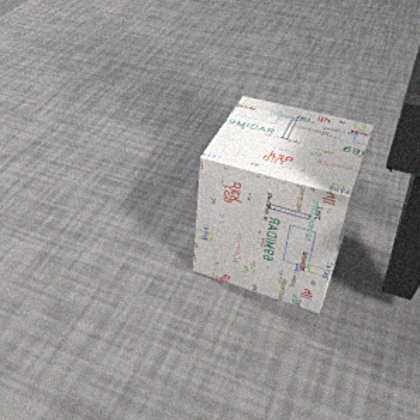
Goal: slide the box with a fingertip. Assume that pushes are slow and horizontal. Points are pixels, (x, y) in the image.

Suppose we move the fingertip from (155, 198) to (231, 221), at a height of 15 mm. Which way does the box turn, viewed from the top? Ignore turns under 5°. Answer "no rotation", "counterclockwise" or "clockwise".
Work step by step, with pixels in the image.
In the image, it goes mostly right.
The center of mass is at (279, 200). Projected to the push's height, it's at (273, 234).
The push's line passes through the center of mass.
Pushing right, through the center of mass, slides it with almost no turn.
Answer: no rotation
